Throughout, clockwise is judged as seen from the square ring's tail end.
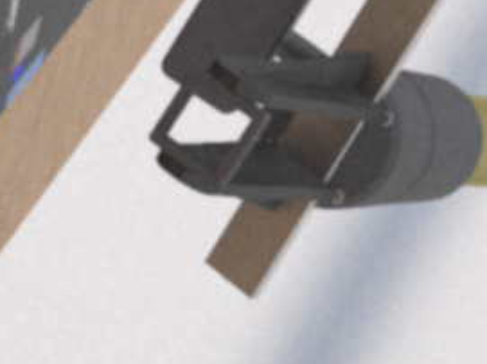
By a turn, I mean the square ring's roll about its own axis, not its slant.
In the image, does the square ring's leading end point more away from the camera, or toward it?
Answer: Toward
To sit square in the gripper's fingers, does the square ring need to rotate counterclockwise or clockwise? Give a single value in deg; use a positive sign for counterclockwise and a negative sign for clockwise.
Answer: -2
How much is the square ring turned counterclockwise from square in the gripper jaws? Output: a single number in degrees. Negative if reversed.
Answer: 2
